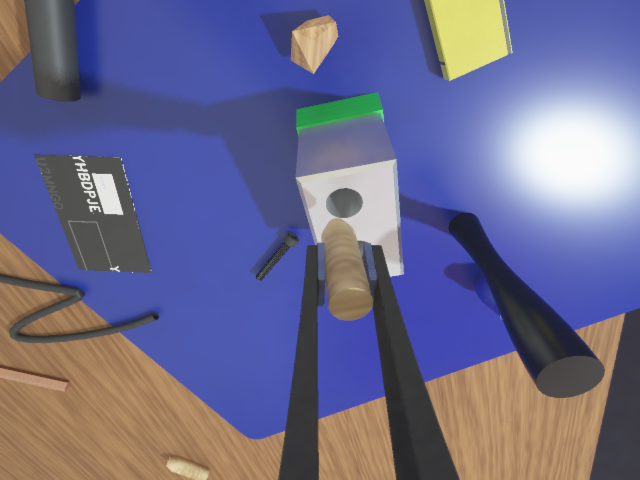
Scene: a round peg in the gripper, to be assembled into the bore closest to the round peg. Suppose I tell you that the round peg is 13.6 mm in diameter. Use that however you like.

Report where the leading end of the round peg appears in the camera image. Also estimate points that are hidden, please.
(336, 226)
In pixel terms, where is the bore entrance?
(344, 203)
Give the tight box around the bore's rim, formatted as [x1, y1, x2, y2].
[325, 188, 362, 218]
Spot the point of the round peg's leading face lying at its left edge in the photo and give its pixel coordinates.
(327, 227)
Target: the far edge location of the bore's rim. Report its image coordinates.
(345, 218)
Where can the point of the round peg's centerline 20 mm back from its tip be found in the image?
(341, 254)
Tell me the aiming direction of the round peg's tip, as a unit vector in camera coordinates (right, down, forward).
[-0.05, -0.55, 0.83]
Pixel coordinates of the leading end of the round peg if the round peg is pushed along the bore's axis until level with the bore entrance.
(334, 203)
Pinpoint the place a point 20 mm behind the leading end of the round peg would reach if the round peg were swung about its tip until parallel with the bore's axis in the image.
(338, 260)
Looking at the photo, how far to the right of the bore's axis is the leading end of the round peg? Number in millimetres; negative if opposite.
-4
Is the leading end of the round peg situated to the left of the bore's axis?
Yes
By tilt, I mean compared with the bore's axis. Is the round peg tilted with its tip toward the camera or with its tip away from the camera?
It's tilted 8° with its tip away from the camera.
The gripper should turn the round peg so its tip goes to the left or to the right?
So the tip goes to the right.
